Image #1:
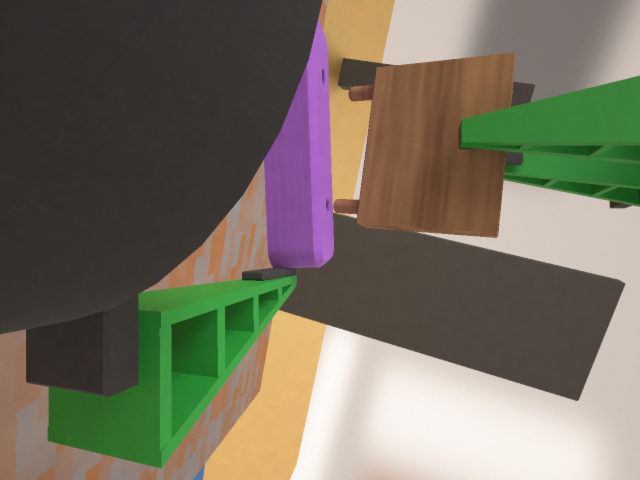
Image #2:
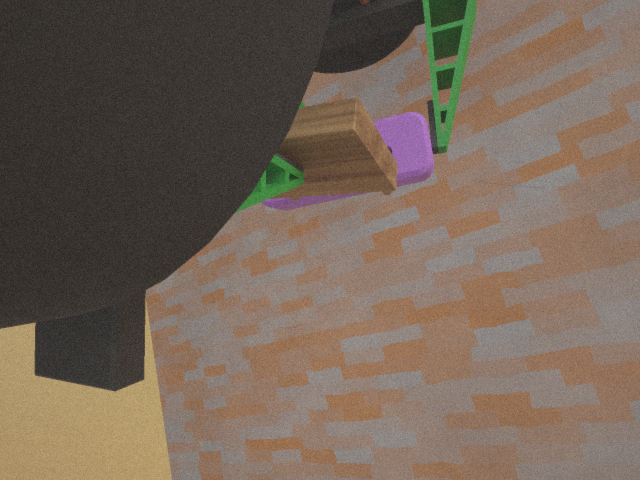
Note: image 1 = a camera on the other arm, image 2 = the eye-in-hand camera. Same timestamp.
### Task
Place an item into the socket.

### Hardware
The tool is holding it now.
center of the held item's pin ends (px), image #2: (339, 192)
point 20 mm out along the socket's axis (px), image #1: (388, 139)
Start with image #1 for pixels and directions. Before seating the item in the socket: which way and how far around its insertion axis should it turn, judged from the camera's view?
counterclockwise 10°
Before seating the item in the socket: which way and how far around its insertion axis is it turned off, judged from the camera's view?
clockwise 10°
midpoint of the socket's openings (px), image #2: (336, 164)
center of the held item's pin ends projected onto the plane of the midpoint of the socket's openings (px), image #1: (332, 150)
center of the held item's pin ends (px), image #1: (343, 149)
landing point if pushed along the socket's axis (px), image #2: (342, 194)
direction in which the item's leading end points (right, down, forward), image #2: [0.43, 0.26, 0.86]
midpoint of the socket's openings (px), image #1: (325, 144)
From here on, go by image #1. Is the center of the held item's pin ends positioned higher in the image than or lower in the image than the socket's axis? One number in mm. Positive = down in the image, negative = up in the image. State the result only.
2.2
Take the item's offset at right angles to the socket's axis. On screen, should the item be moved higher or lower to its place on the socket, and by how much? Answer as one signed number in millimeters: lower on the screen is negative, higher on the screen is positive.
+2.2 mm
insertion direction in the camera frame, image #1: [-0.98, 0.02, 0.20]
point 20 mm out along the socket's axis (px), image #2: (322, 152)
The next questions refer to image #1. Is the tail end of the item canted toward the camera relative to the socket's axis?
yes
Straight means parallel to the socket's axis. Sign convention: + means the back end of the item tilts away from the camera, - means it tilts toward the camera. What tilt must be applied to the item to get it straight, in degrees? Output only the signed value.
+15
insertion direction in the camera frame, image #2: [0.32, 0.04, 0.95]
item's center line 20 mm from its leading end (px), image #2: (318, 172)
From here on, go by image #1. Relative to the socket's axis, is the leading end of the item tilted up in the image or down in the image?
up
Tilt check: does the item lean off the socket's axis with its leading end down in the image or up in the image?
up
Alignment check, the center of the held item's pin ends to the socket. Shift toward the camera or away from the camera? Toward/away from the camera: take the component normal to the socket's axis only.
toward
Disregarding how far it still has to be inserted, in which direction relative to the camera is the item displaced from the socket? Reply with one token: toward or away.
away
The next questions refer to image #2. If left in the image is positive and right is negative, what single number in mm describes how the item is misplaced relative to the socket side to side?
-2.2 mm
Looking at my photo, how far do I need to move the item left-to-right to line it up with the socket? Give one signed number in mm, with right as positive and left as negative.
-2.2 mm
